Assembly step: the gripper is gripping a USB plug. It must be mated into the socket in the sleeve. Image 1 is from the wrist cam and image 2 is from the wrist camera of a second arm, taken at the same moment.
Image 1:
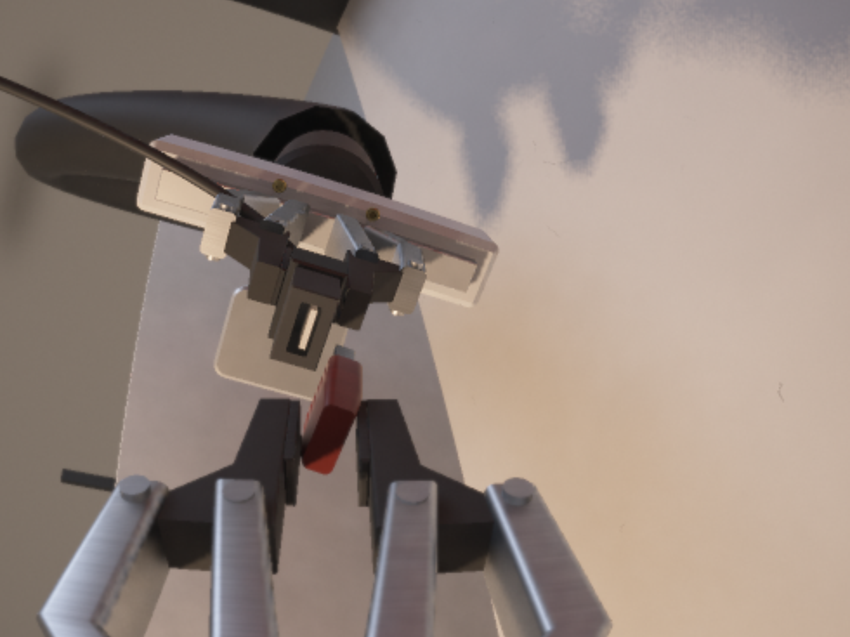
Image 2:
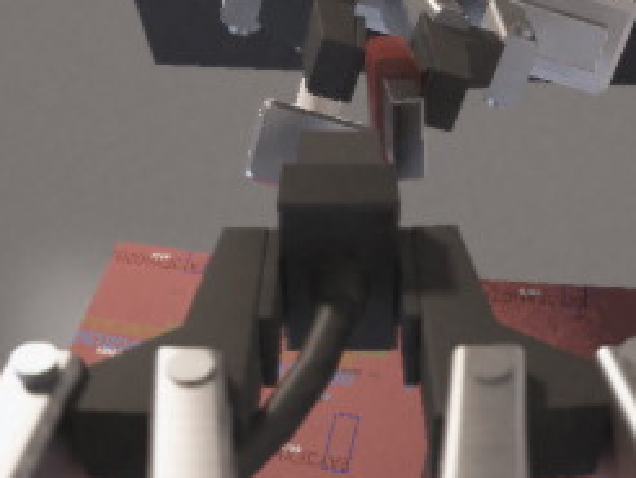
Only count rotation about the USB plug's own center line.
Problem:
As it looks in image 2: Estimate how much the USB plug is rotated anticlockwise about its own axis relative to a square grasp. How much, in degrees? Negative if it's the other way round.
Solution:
20
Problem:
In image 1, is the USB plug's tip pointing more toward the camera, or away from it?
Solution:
away
